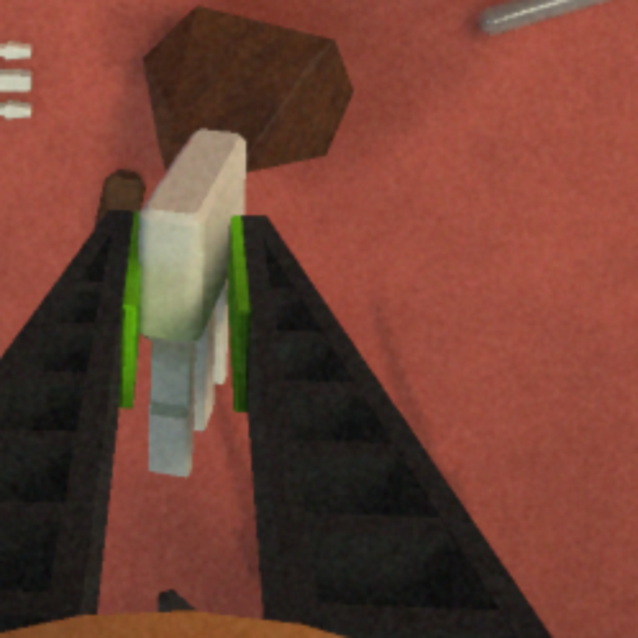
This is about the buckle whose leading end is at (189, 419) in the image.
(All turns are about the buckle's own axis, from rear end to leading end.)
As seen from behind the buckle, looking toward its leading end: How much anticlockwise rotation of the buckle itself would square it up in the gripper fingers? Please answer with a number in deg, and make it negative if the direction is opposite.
13
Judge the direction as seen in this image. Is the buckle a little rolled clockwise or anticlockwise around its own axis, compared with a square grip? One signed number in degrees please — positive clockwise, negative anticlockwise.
13
